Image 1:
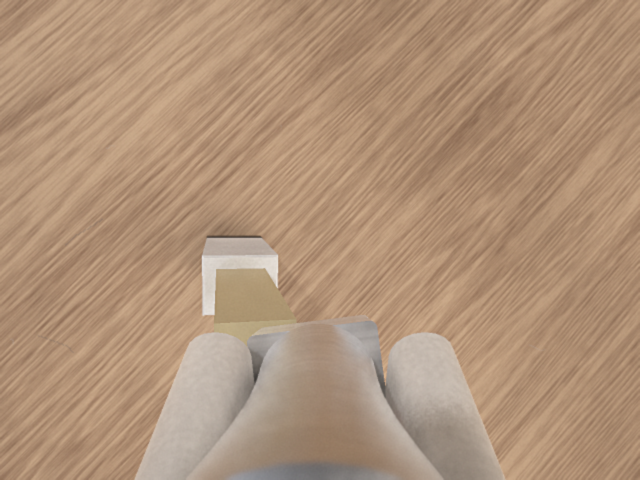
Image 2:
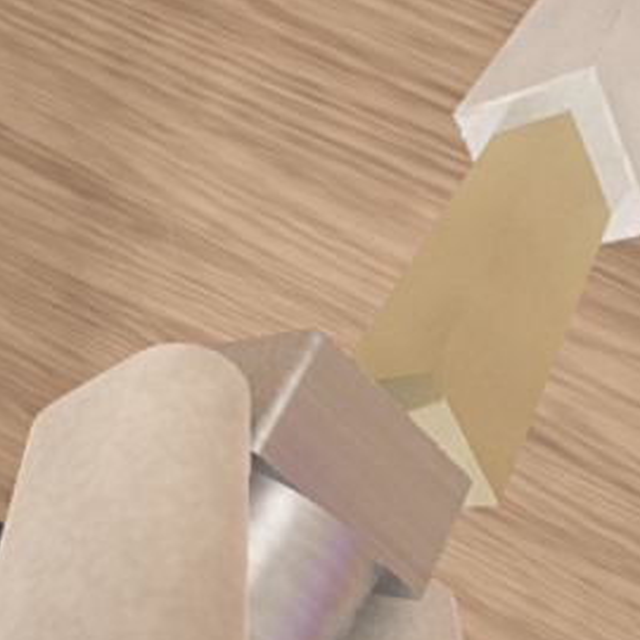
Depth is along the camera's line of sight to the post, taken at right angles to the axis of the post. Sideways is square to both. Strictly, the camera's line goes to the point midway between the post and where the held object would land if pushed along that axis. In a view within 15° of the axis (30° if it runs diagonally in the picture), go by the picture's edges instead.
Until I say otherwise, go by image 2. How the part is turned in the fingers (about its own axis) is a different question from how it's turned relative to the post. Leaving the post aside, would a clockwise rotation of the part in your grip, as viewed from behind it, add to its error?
No
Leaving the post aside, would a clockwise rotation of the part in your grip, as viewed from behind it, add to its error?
No
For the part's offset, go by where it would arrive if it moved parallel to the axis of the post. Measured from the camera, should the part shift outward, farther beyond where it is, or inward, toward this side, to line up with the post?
Outward
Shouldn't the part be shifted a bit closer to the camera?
No
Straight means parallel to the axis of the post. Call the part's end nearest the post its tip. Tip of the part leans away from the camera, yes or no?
No
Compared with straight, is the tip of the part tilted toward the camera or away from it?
The tip is tilted 18° toward the camera.
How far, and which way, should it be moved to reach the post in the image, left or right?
6.5 mm right
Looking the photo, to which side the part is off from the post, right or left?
Left
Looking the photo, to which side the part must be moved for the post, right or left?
Right
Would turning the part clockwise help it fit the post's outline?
Yes.
